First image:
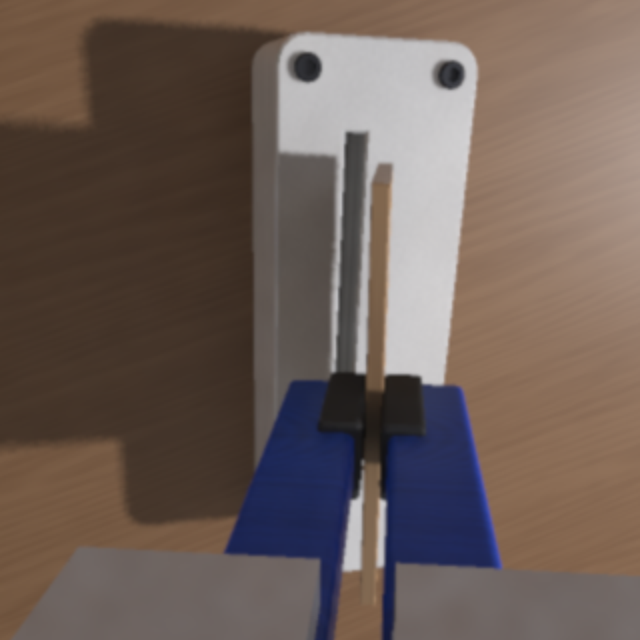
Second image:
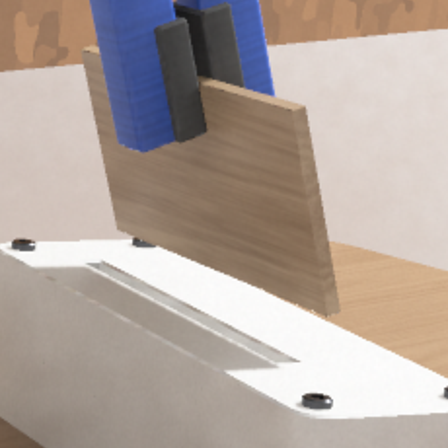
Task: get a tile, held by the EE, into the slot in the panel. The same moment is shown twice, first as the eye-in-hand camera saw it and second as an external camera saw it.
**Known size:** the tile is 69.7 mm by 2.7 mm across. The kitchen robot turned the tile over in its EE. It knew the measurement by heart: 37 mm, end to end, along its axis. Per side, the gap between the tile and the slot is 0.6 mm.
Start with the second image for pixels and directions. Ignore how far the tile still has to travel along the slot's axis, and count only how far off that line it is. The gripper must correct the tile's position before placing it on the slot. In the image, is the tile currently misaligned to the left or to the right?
To the right
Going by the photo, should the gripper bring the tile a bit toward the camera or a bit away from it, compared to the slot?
A bit away from the camera, 1 mm.
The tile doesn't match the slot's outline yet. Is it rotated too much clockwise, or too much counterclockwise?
It's rotated too much counterclockwise.
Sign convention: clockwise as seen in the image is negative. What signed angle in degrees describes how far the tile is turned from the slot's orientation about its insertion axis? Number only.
1.7
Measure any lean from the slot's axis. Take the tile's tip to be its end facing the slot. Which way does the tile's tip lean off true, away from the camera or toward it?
Away
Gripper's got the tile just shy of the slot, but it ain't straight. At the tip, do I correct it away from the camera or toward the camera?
Toward
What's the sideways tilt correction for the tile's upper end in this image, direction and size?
Right, 15.8°
